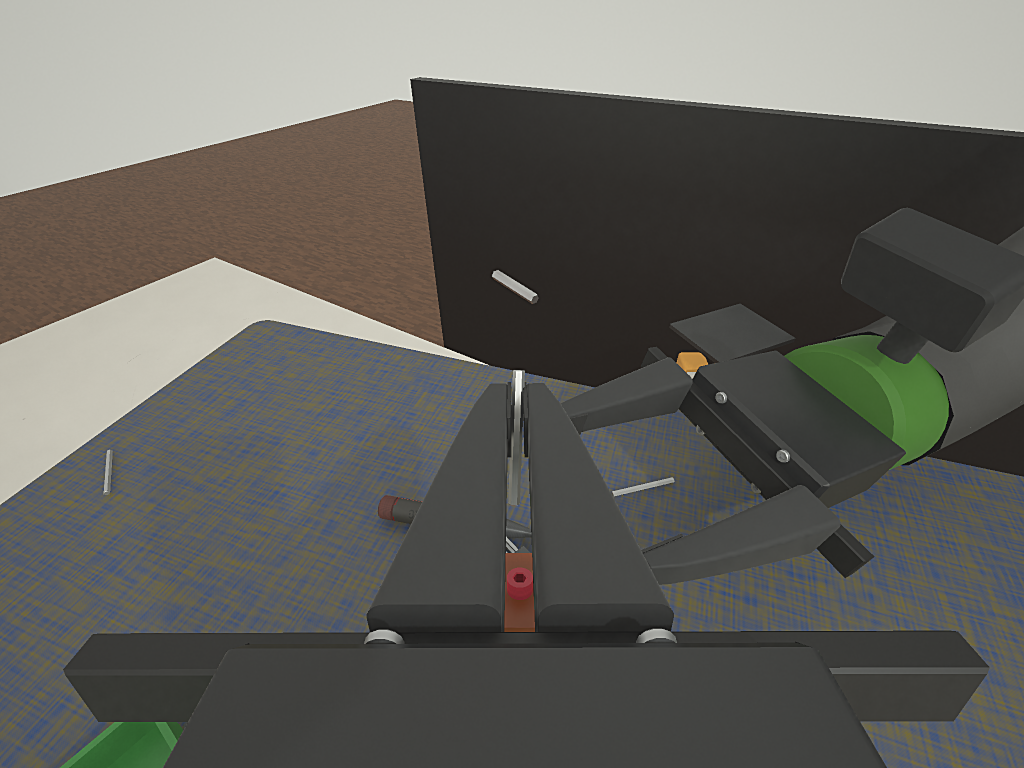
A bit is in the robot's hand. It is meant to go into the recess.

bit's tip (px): [513, 504]
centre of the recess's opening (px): [519, 577]
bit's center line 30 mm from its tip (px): [518, 395]
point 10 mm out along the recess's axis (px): [519, 550]
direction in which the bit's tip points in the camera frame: [-0.04, 1.00, 0.09]
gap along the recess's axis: 24 mm
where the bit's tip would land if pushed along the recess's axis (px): [514, 570]

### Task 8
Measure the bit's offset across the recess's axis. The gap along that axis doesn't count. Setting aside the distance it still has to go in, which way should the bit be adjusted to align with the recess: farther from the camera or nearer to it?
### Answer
Nearer

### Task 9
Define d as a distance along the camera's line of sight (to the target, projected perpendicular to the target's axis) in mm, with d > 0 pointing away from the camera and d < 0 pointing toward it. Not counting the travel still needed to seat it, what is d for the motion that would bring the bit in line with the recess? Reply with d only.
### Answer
-3

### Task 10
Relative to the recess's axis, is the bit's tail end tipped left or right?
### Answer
right

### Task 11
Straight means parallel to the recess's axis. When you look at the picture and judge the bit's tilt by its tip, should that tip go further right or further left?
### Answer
The tip should go further right.

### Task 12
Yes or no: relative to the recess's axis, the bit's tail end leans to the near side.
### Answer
no

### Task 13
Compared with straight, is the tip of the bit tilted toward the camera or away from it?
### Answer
The tip is tilted 19° toward the camera.

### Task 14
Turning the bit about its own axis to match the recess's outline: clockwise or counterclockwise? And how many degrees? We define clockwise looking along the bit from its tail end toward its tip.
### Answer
Hard to tell from this view: somewhere between 17° clockwise and 11° counterclockwise. I'd look again from closer, or from another side.
